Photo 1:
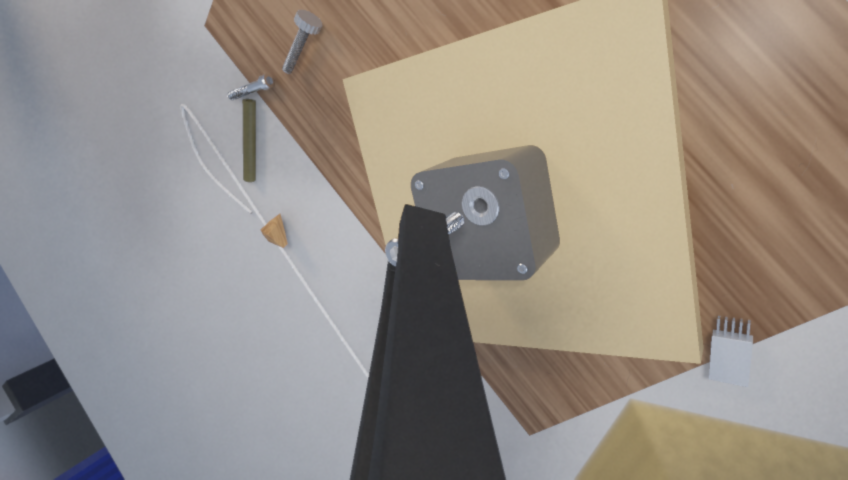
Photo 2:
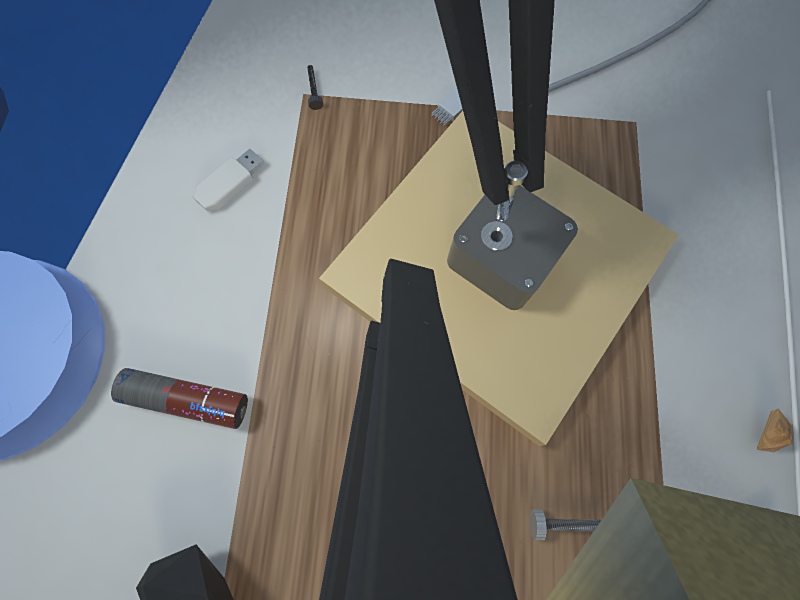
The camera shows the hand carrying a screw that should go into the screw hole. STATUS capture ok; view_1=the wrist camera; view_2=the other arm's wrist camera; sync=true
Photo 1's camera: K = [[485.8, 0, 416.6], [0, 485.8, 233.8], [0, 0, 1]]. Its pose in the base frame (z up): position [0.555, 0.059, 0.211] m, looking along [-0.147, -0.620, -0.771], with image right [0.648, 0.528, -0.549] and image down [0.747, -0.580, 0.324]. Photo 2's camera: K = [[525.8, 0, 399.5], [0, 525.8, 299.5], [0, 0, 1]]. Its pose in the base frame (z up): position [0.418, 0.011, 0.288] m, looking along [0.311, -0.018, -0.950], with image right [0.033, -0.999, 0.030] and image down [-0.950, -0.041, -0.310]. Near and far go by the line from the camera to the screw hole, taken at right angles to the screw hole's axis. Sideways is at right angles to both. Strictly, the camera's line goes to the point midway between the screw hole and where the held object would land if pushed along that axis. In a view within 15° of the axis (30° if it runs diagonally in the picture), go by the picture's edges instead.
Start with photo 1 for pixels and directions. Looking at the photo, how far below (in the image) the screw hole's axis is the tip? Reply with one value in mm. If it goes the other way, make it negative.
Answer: -0.1
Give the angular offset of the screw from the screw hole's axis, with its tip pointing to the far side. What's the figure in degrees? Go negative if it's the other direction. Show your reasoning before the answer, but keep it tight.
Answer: If it were straight, the screw would be seen about 35° from end-on
It's seen about 31° from end-on
Its back end leans 35 - 31 = 4° to the near side, so its tip points to the far side
Answer: 4
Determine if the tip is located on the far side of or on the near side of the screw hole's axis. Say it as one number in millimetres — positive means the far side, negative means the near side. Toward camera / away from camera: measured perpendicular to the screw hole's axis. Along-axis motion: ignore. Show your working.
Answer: Photo 1: tip at (457, 219), screw hole at (479, 206)
Photo 2: tip at (501, 215), screw hole at (497, 235)
Let g be the gap along the axis, d the offset away from photo 1's camera, and s the offset downward in photo 1
s ≈ -0.1 mm
In photo 1 it looks 9.2 mm out along the axis: 0.53 g + 0.85 d = 9.2
In photo 2 it looks -2.0 mm across the axis (right is positive): 0.98 d - 0.22 s = -2.0
Solving: g = 20.7 mm, d = -2.1 mm
Answer: -2.1
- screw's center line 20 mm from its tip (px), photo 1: (430, 235)
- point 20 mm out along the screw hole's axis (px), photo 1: (454, 221)
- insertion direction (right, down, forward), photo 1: [0.55, -0.32, 0.77]
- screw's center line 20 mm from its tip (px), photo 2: (508, 194)
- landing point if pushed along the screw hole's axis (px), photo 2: (493, 234)
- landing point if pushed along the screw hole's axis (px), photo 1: (482, 203)
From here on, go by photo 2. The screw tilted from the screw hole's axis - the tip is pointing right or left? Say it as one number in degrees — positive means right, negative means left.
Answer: 4
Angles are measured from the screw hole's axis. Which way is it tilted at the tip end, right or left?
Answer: right
